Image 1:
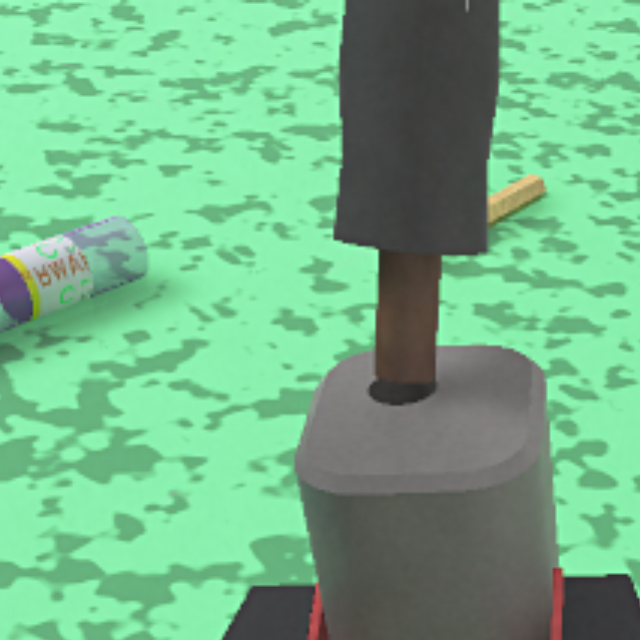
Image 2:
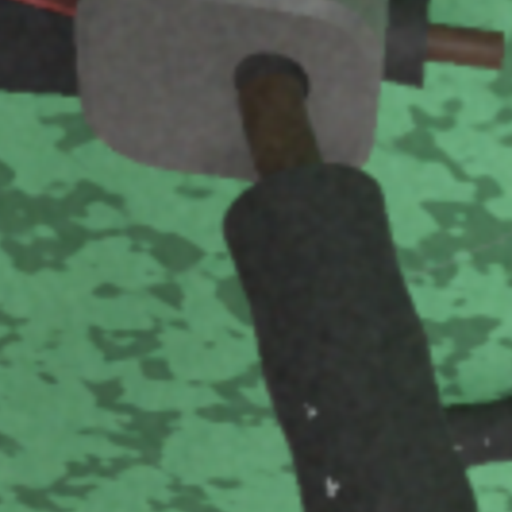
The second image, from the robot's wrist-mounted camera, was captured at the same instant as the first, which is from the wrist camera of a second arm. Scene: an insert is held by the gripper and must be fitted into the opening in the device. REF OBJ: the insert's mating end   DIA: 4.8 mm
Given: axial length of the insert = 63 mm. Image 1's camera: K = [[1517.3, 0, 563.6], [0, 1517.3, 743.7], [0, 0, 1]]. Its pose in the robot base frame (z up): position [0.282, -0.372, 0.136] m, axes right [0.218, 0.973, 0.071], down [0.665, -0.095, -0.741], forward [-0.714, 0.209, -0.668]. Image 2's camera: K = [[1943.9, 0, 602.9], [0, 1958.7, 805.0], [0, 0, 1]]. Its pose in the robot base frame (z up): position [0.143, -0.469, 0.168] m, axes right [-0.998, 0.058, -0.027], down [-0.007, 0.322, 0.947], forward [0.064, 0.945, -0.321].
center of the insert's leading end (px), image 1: [404, 377]
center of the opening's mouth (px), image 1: [402, 387]
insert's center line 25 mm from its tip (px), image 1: [422, 22]
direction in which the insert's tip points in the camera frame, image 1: [-0.09, 0.92, 0.39]
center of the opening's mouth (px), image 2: [271, 82]
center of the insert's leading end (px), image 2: [268, 94]
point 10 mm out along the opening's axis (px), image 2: [260, 189]
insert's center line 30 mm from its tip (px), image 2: [378, 472]
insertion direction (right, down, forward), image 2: [0.00, -0.90, 0.44]
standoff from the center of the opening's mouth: 0.9 mm
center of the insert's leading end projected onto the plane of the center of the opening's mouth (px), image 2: [269, 84]
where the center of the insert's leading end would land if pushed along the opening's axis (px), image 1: [406, 388]

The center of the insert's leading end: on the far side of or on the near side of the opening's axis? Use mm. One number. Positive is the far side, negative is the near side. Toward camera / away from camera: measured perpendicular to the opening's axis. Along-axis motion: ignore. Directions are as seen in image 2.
0.3

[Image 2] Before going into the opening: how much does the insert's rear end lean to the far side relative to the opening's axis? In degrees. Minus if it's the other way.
8

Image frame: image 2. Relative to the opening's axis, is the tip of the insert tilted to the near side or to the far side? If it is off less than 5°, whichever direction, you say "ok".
near side

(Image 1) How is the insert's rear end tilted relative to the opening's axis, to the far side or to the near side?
far side

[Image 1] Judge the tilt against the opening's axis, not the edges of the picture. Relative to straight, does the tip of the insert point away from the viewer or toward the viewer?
toward

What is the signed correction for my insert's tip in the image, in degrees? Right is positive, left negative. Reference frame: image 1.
11°

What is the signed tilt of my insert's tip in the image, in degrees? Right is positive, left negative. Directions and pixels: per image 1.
-11°
